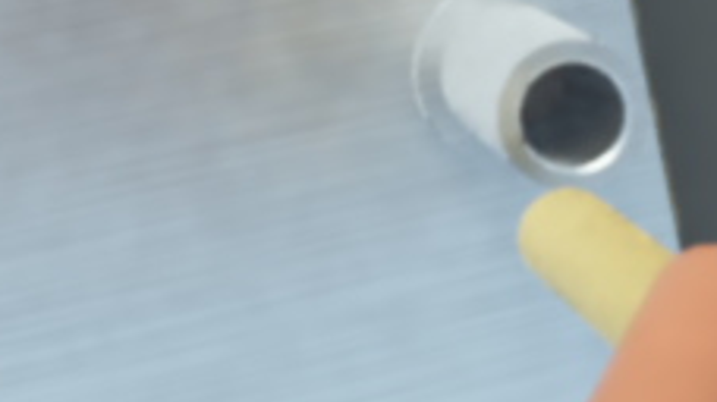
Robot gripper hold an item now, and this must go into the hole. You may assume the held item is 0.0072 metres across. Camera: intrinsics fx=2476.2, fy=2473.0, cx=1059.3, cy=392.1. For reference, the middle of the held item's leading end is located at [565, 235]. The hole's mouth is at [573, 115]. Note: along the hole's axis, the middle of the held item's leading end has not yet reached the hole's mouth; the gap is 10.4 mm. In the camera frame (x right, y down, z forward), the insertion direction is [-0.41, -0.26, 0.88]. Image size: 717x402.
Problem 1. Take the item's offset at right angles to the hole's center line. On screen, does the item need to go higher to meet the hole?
Yes
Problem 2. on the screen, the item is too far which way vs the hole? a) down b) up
a
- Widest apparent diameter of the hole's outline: 108 px
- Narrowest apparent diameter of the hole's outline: 106 px
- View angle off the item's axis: 17°
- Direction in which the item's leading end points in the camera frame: [-0.41, -0.25, 0.88]
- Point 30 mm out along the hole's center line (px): [681, 187]
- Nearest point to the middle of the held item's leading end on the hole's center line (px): [607, 138]
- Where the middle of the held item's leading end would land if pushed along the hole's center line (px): [533, 208]
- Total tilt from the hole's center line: 0°
